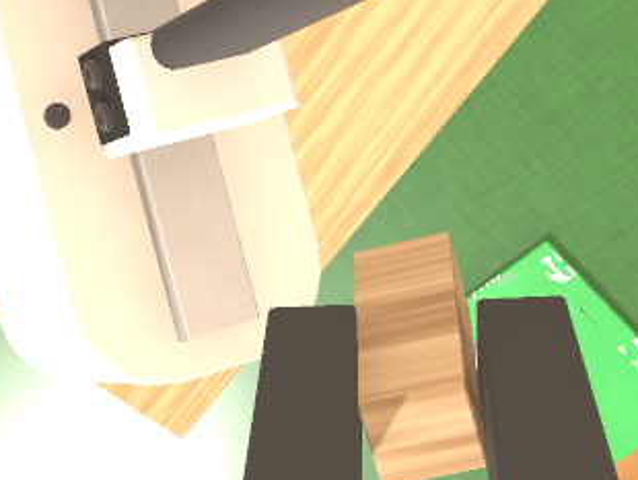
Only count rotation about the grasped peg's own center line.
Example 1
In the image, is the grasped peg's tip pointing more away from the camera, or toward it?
away
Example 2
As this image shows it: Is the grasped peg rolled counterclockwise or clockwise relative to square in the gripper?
counterclockwise
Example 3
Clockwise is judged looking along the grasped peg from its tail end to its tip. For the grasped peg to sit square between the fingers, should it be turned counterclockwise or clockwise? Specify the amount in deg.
clockwise, 12°
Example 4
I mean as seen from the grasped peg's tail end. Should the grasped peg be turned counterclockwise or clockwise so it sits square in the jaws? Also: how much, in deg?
clockwise, 12°
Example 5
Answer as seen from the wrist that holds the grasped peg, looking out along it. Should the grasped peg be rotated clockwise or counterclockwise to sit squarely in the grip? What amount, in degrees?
clockwise, 12°
